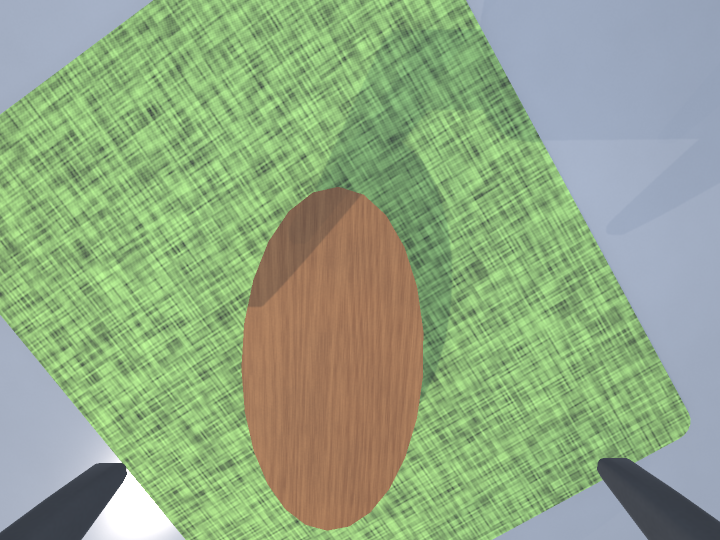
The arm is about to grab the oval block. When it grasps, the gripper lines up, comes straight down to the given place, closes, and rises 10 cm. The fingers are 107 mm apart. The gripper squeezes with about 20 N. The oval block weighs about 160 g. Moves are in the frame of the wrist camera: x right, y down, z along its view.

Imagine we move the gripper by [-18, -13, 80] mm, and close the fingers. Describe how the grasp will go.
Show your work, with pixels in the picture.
Open fingertips: [196, 344] and [443, 342]
Their height above the table: 12 mm
Way in: clear.
The fingers overlap it by 28 mm from their tips.
Width at the pads: 65 mm
Once gripped, the pads press on it head-on.
Weight: about 160 g
Center of mass: [335, 351], 1 mm horizontally from the middle of where it's gripped
The pads can hold that.
Answer: It's held firmly, and lifts cleanly.
